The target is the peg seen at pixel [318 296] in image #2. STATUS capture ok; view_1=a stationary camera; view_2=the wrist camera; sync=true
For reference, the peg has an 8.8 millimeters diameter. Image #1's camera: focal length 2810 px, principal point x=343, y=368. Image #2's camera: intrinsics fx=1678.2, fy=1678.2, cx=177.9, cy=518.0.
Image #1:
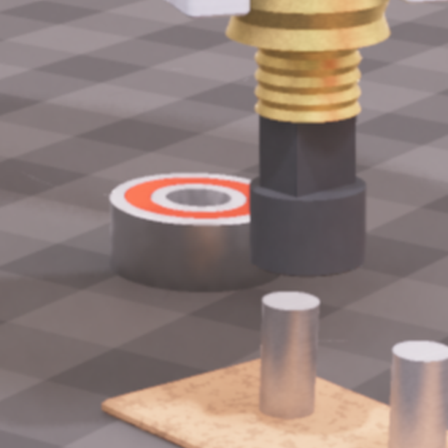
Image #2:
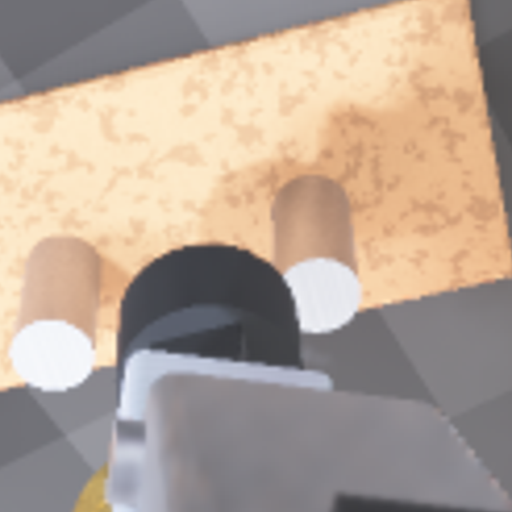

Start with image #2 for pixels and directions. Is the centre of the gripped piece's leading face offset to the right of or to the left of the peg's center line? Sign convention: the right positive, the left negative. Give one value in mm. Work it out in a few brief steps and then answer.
Leading end at x=208, y=321, peg at x=318, y=296
Gap along the axis ≈ 10.4 mm
Pushed straight on, it lands at x=208, y=266
Its miss has a component of 108.1 px to the left
Scale that way ≈ 9.75 px/mm
Offset = 108.1 / 9.75 = 11.1 mm
Answer: -11.1
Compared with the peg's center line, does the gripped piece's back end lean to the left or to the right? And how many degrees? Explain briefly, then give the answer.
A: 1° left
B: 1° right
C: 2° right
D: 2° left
Leading end at x=208, y=321
10 mm back along its center line: x=210, y=377
If it were straight, that would be at x=207, y=380
The difference has a component of 3.1 px to the right
At about 10.79 px/mm, that's 3.1 / 10.79 = 0.3 mm
Its back end leans asin(0.3 / 10) = 2° that way, so its leading end points to the left
Answer: C
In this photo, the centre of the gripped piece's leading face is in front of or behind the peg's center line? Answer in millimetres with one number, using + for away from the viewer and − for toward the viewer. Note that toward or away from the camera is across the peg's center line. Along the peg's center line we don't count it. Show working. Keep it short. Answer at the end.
Image #2: leading end at x=208, y=321, peg at x=318, y=296
Image #1: leading end at x=307, y=260, peg at x=291, y=300
Let g be the gap along the axis, d the offset away from image #2's camera, and s the offset to the right in image #2
s ≈ -11.1 mm
In image #2 it looks 1.4 mm out along the axis: 0.53 g + 0.85 d + 0.05 s = 1.4
In image #1 it looks 6.2 mm out along the axis: 0.95 g + 0.16 d + 0.27 s = 6.2
Solving: g = 10.4 mm, d = -4.2 mm
Answer: -4.2
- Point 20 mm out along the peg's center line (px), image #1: x=296, y=176
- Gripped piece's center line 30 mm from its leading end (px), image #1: x=307, y=64
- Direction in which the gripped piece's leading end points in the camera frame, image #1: [0.00, 0.94, 0.33]
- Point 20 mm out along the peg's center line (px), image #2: x=327, y=409
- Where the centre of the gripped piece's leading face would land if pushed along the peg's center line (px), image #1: x=304, y=325
